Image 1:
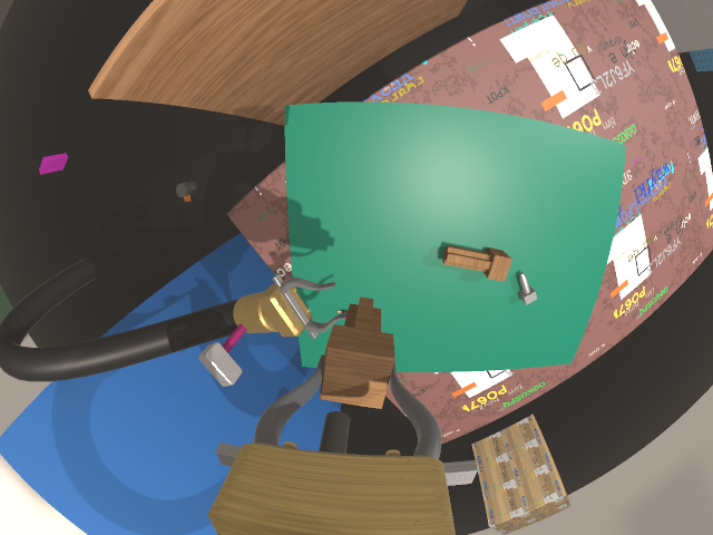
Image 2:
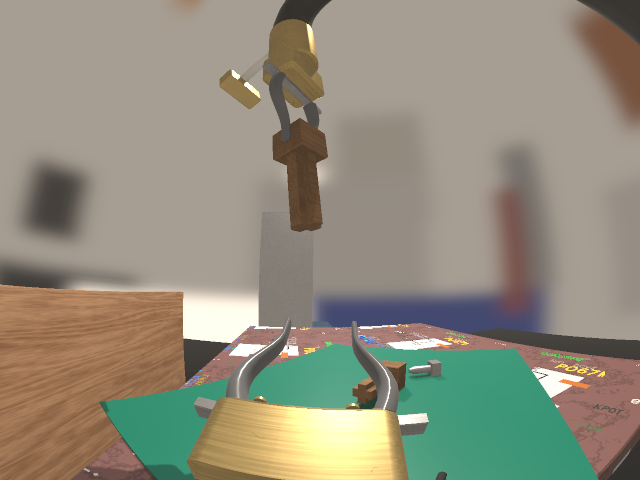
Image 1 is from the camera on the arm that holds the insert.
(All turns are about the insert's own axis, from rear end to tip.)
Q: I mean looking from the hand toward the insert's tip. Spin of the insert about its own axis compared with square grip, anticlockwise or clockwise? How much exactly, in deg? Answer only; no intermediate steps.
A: Clockwise, 8°
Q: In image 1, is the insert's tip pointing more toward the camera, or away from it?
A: Away
